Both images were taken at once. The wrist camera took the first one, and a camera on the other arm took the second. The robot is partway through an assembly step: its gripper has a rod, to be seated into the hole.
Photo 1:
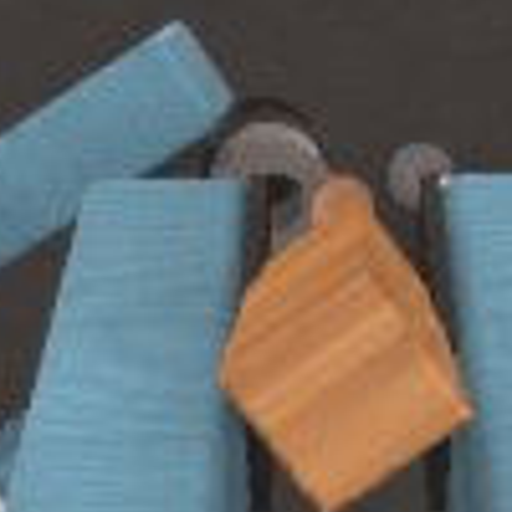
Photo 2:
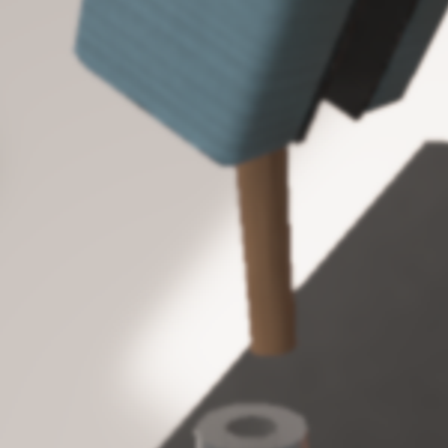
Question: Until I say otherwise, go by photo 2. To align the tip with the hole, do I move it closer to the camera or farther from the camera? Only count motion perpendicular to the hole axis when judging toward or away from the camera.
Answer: Closer

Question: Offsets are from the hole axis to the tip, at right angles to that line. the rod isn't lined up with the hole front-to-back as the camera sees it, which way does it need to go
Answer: forward, toward the camera

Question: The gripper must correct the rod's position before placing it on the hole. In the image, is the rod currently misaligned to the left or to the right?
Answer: To the right

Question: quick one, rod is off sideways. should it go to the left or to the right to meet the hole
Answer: to the left

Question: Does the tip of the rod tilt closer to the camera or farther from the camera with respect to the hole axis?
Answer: Farther

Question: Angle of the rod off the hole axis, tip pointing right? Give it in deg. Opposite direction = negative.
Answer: 4
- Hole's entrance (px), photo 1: (274, 202)
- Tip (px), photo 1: (343, 204)
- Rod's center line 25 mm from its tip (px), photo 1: (343, 246)
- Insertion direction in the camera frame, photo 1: [-0.13, -0.19, 0.97]
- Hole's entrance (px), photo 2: (251, 426)
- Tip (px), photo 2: (273, 346)
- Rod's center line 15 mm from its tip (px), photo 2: (266, 231)
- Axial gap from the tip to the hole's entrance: 8.8 mm
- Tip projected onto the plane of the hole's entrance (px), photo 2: (272, 406)
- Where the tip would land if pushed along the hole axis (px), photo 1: (336, 192)
